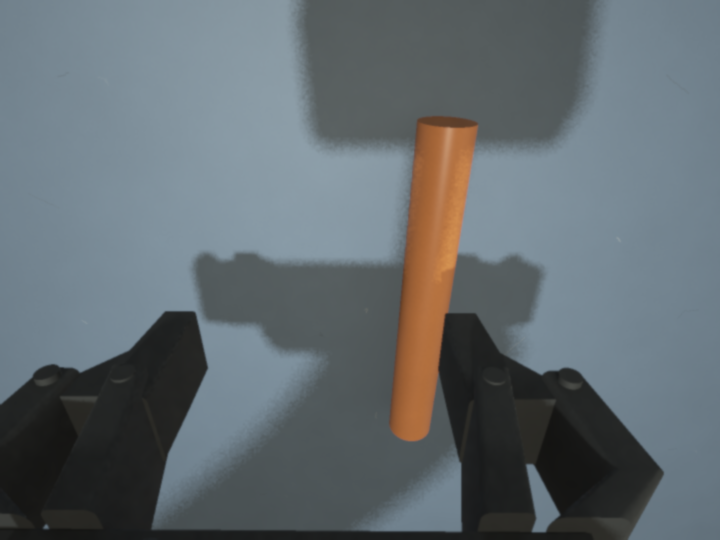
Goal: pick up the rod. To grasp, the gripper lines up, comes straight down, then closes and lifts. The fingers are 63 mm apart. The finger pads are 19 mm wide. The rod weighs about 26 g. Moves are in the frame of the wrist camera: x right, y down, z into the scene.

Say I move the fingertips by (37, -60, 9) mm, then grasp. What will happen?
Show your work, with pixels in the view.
Open fingertips: (344, 125) and (564, 126)
Their height above the table: 8 mm
Way in: clear.
The fingers overlap it by 9 mm from their tips.
Width at the pads: 16 mm
Once gripped, the pads press on it head-on.
Weight: about 26 g
Center of mass: (424, 303), 58 mm horizontally from the middle of where it's gripped
The pads can hold that.
Answer: It's held firmly, and lifts cleanly.

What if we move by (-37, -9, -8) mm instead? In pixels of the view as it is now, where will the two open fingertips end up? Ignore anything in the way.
(39, 309) and (296, 310)

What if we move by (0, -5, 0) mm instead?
(202, 323) and (441, 324)

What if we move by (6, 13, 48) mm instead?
(264, 356) and (432, 357)

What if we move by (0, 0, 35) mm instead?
(239, 324) and (421, 325)
